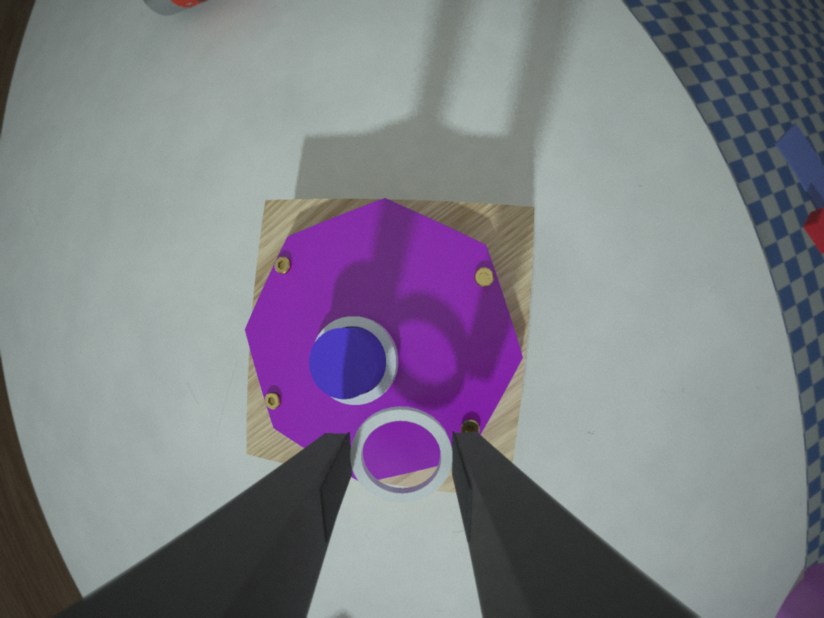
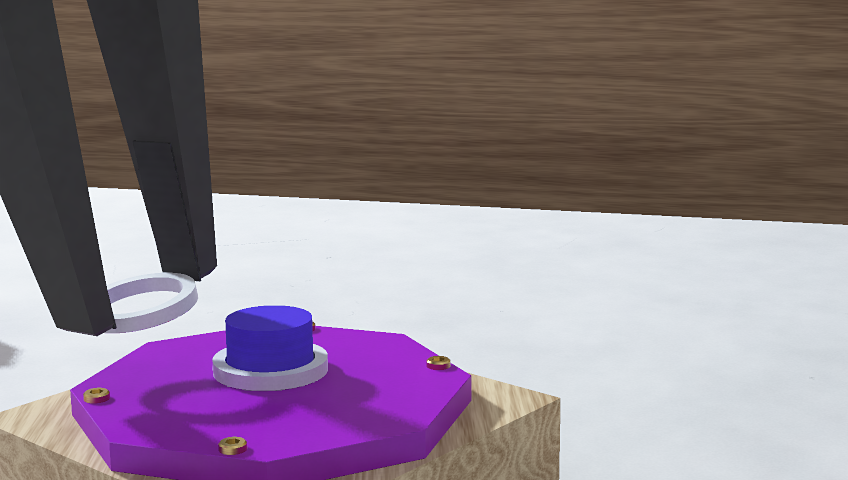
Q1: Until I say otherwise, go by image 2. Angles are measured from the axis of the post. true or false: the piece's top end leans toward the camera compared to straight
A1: true
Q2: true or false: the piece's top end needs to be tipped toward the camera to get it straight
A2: false
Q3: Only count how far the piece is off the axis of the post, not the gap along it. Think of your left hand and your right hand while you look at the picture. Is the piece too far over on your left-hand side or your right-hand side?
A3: It's too far over on the left-hand side.
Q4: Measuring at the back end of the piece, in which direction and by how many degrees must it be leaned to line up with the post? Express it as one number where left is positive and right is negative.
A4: -9°
